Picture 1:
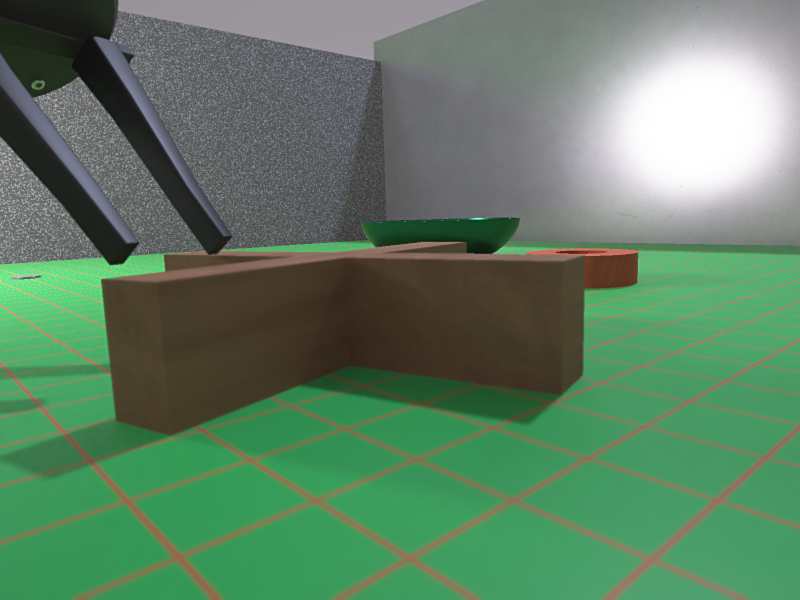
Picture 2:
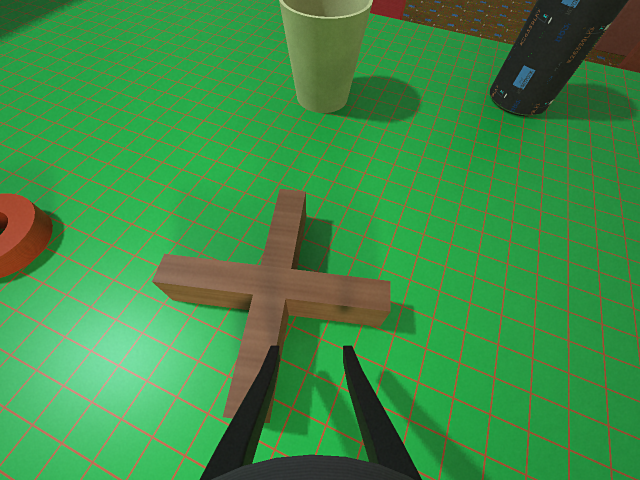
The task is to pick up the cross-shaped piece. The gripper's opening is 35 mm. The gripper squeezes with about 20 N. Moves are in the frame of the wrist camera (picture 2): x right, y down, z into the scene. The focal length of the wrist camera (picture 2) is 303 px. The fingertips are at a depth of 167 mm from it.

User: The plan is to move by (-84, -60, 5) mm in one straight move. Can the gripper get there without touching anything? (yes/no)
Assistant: yes

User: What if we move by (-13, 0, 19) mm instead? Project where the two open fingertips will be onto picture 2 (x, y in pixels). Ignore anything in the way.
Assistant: (263, 342) and (320, 342)

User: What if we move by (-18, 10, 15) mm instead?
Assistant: (252, 361) and (311, 360)
